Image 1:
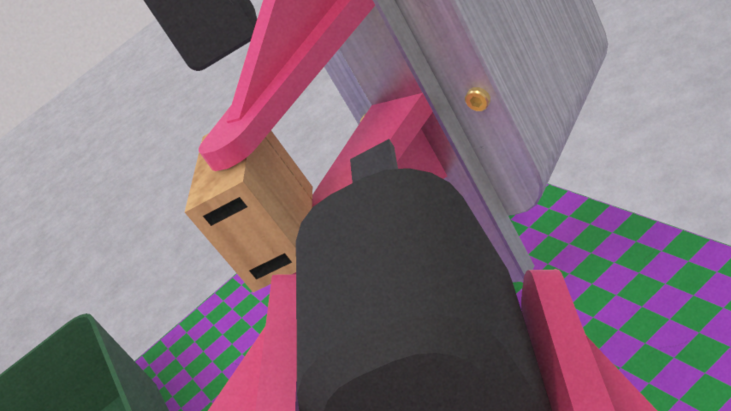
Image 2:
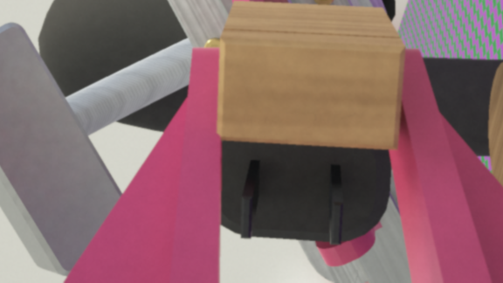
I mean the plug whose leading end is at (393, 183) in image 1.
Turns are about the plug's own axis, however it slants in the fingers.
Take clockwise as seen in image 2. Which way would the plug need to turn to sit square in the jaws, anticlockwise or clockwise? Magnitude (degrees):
30 deg anticlockwise
